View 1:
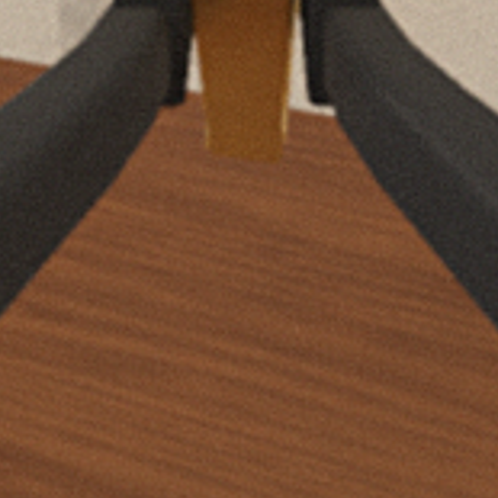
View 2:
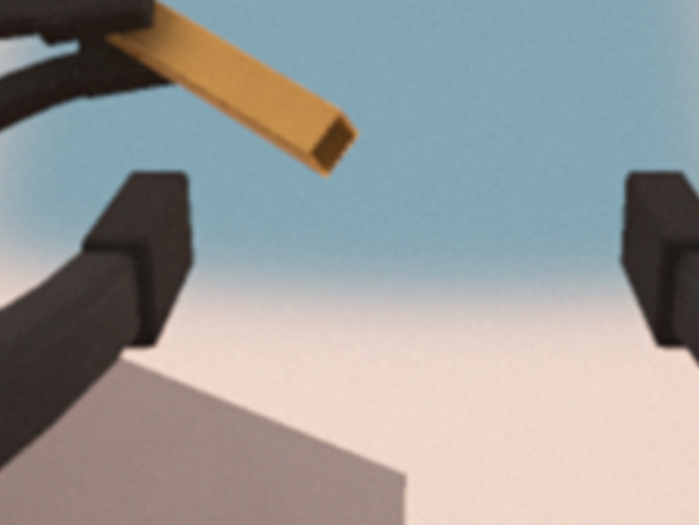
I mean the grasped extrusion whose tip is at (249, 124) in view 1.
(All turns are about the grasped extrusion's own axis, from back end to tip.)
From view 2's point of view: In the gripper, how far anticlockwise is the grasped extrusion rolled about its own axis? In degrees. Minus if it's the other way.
+8
